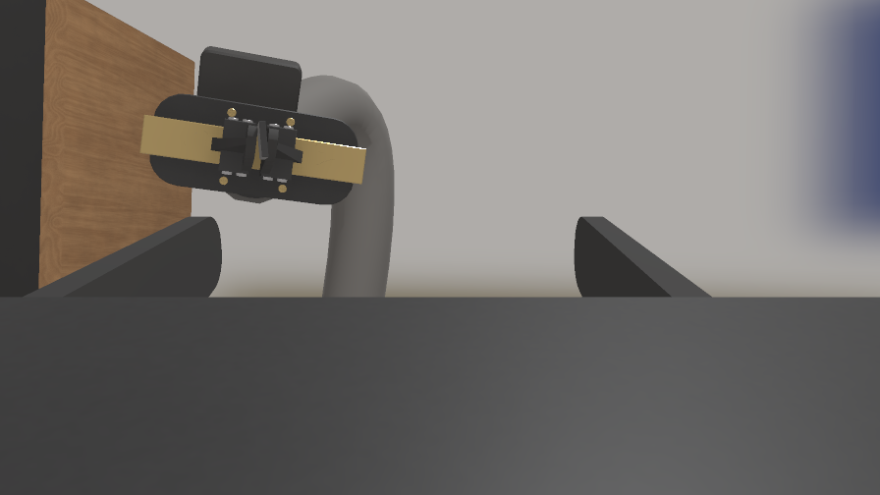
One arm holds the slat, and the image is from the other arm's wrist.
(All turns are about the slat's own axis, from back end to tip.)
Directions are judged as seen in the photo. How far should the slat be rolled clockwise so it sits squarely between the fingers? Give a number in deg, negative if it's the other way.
12

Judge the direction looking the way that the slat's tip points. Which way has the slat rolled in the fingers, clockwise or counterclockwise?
clockwise

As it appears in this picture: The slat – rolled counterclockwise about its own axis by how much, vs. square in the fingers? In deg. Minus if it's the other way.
12

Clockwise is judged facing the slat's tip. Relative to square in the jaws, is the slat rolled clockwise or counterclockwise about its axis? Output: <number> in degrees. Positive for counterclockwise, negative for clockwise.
12

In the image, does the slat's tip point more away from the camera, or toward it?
toward
